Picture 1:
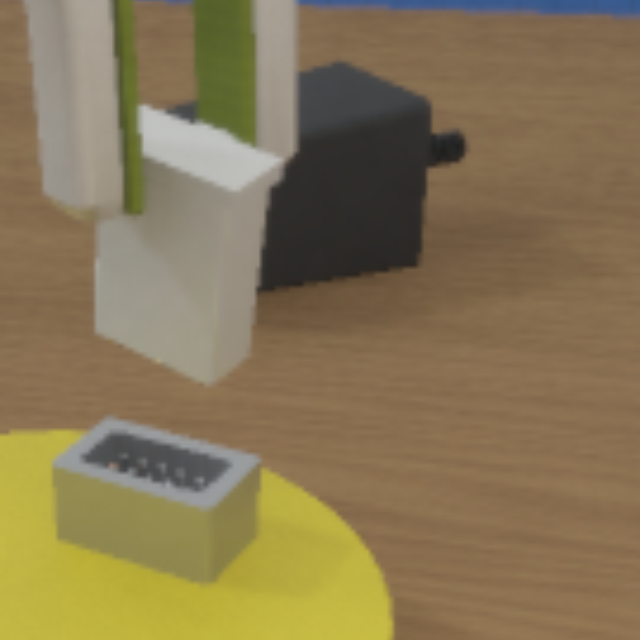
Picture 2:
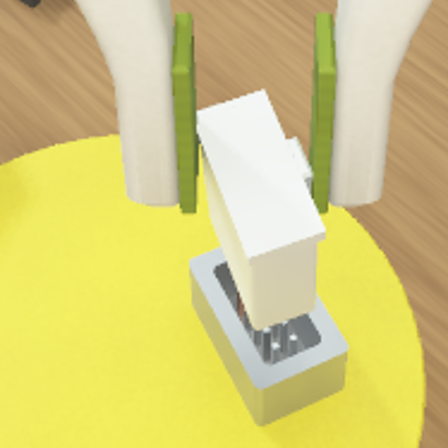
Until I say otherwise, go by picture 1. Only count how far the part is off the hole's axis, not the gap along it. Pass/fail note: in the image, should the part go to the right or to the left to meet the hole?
To the left

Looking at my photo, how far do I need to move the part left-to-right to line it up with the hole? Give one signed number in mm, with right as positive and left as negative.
-1.8 mm

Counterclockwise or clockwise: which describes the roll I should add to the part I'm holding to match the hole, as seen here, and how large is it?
Counterclockwise, 6°.

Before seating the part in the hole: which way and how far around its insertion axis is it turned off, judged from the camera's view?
clockwise 6°

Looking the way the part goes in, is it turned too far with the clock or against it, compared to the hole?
With it

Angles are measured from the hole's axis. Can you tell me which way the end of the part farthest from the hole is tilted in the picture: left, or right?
Right

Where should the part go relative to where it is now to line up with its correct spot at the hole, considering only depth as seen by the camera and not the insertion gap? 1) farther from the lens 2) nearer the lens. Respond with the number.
1

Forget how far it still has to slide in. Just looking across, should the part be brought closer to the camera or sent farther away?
farther away

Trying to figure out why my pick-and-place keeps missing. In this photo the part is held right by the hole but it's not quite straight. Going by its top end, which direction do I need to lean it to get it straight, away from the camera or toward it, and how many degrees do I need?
Away from the camera, 9°

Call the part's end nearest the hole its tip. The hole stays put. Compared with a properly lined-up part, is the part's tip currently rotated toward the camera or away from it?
The tip is rotated 9° away from the camera.

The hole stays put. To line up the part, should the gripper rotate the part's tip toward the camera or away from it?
Rotate the tip 9° toward the camera.

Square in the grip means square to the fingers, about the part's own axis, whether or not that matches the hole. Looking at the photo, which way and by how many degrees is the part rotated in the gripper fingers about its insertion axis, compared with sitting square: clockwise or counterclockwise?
counterclockwise, 20°
